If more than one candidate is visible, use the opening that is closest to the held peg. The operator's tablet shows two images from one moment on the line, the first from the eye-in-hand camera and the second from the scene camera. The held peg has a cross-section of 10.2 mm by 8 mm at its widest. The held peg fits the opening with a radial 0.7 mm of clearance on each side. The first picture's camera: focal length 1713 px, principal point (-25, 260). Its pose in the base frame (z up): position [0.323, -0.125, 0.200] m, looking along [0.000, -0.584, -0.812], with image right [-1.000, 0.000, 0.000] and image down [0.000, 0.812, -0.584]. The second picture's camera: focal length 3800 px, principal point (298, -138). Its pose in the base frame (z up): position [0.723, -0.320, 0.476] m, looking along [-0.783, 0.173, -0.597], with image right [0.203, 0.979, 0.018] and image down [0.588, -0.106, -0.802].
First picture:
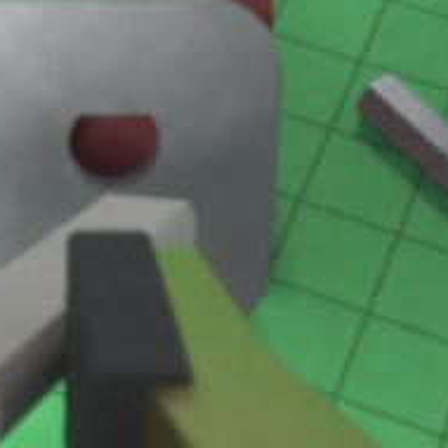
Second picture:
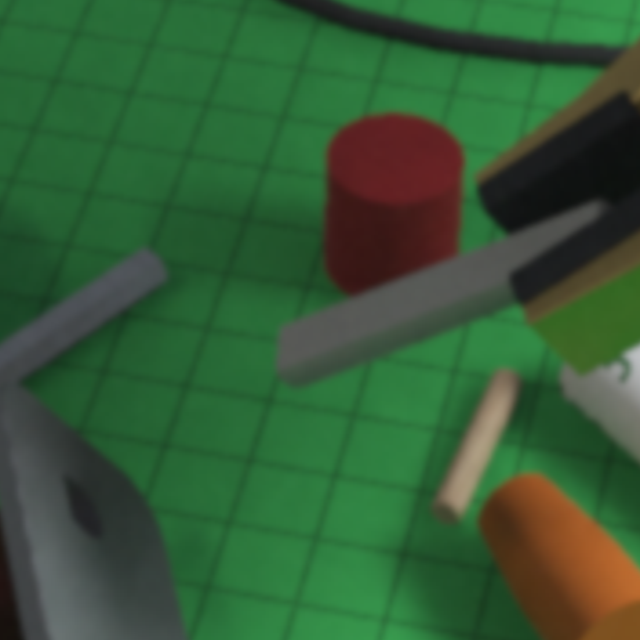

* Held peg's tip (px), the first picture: (145, 226)
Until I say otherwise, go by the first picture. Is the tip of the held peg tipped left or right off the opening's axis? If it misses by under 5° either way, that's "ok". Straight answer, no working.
Right
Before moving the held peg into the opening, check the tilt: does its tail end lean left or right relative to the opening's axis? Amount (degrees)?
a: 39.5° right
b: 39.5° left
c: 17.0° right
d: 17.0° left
d
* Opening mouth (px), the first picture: (114, 142)
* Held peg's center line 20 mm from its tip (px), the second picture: (391, 317)
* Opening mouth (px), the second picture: (80, 507)
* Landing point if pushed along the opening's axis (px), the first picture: (113, 122)
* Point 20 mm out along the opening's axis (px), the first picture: (127, 188)
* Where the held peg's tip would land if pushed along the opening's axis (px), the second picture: (70, 499)
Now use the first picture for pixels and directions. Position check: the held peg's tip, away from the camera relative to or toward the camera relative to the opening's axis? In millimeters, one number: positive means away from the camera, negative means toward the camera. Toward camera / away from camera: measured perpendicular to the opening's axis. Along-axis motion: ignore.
-2.6
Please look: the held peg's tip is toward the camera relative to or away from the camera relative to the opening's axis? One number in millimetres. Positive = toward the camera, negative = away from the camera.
2.6
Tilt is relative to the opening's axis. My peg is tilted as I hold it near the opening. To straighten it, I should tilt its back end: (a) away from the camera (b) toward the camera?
a
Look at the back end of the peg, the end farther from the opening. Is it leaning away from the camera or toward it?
Toward it
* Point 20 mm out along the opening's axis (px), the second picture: (182, 441)
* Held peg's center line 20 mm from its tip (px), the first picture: (91, 271)
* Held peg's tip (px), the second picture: (289, 357)
